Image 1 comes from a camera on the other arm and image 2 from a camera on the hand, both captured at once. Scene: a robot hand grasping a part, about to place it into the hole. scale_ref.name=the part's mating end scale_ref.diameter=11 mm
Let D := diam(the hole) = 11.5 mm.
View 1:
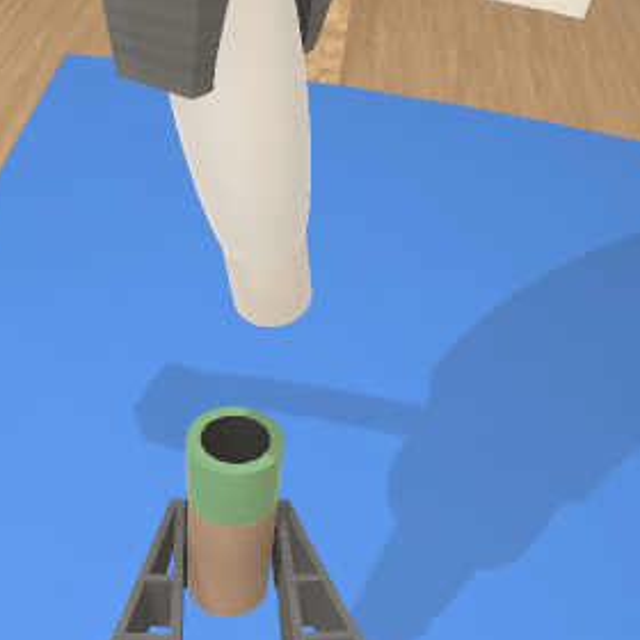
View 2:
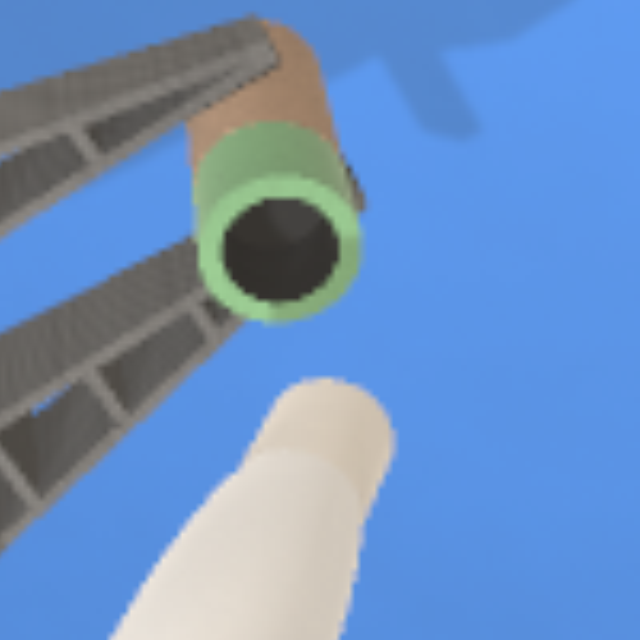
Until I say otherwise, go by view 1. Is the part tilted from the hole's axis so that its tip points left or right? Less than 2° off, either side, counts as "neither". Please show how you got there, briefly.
Tip at [273, 298]
30 mm back along its center line: [244, 125]
If it were straight, that would be at [288, 92]
The difference has a component of 41.3 px left
At about 8.45 px/mm, that's 41.3 / 8.45 = 4.9 mm
Its rear end leans asin(4.9 / 30) = 9° that way, so its tip points right
Answer: Right

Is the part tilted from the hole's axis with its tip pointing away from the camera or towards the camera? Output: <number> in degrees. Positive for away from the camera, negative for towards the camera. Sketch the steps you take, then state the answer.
If it were straight, the part would be seen about 58° from end-on
It's seen about 41° from end-on
Its rear end leans 58 - 41 = 17° towards the camera, so its tip points away from the camera
Answer: 17

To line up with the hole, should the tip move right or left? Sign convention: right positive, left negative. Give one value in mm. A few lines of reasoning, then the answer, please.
Tip at [273, 298], hole at [235, 438]
Gap along the axis ≈ 27.2 mm
Pushed straight in, it lands at [261, 437]
Its miss has a component of 26.3 px right
Scale that way ≈ 6.15 px/mm
Offset = 26.3 / 6.15 = 4.3 mm
Answer: -4.3

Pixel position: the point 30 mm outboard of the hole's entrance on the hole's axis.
[243, 281]

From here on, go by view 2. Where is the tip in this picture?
[332, 432]

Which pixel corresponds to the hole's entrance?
[280, 250]

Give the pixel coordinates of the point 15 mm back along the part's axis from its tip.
[286, 525]

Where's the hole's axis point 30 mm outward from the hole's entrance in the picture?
[307, 415]

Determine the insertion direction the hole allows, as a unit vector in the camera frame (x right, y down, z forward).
[-0.05, -0.35, 0.94]

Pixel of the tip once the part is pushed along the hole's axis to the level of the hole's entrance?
[304, 282]
